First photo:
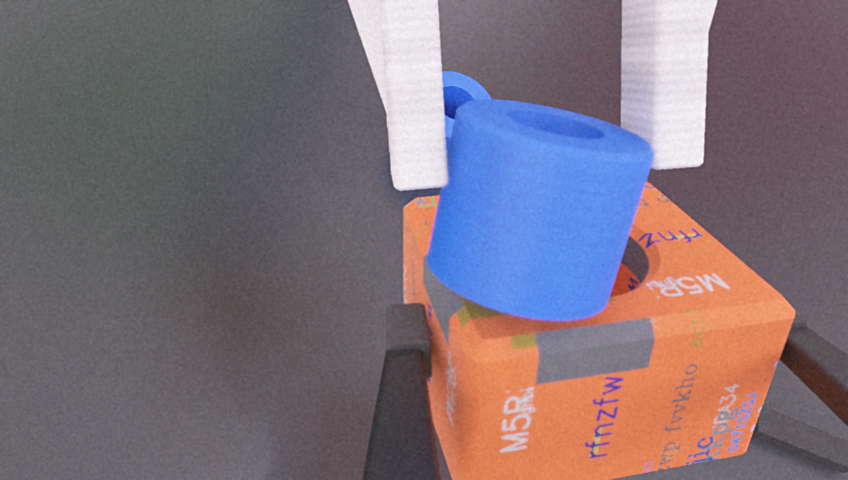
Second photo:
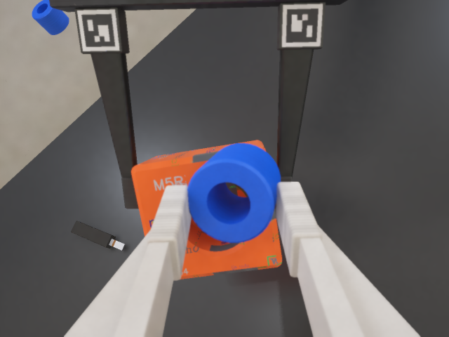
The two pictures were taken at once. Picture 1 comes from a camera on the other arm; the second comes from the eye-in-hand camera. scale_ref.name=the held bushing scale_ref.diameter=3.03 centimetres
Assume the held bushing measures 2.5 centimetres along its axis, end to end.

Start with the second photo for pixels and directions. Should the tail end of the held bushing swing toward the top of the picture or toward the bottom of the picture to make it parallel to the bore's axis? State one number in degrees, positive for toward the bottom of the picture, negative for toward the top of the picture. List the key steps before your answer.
Leading end at [243, 179]
20 mm back along its center line: [231, 197]
If it were straight, that would be at [242, 191]
The difference has a component of 7.1 px toward the bottom of the picture
At about 2.8 px/mm, that's 7.1 / 2.8 = 2.5 mm
Its tail end leans asin(2.5 / 20) = 7° that way, so its leading end points toward the top of the picture
So: -7

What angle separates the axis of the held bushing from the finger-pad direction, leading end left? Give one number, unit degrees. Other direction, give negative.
-13

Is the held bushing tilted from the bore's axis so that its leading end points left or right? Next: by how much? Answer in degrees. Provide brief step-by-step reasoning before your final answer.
Leading end at [243, 179]
20 mm back along its center line: [231, 197]
If it were straight, that would be at [242, 191]
The difference has a component of 10.0 px left
At about 2.87 px/mm, that's 10.0 / 2.87 = 3.5 mm
Its tail end leans asin(3.5 / 20) = 10° that way, so its leading end points right
So: Right, 10°

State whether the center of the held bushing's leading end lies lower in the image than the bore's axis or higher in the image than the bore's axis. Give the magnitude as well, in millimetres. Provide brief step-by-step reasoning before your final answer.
Leading end at [243, 179], bore at [214, 217]
Gap along the axis ≈ 5.3 mm
Pushed straight in, it lands at [243, 177]
Its miss has a component of 40.3 px toward the top of the picture
Scale that way ≈ 2.28 px/mm
Offset = 40.3 / 2.28 = 17.7 mm
So: Higher, 17.7 mm

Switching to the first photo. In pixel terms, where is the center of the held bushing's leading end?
[517, 273]

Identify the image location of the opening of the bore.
[562, 244]

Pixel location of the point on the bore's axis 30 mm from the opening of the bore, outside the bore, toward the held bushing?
[582, 93]

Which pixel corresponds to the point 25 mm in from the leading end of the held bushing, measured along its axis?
[555, 126]

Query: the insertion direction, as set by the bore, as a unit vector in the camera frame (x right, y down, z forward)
[-0.01, 0.86, 0.51]

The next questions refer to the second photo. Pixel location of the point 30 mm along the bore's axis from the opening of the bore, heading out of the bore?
[204, 243]

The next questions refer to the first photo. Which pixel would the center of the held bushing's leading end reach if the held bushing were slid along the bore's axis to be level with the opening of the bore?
[514, 299]

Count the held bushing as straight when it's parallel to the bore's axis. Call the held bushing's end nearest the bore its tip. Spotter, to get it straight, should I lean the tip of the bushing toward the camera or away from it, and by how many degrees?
Away from the camera, 10°

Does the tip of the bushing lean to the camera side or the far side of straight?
It leans to the camera side, by 10°.

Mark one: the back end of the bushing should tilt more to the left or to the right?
left

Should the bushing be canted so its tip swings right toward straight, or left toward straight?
Right

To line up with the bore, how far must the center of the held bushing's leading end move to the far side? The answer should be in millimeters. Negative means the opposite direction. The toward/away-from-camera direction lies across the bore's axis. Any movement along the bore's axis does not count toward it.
20.4
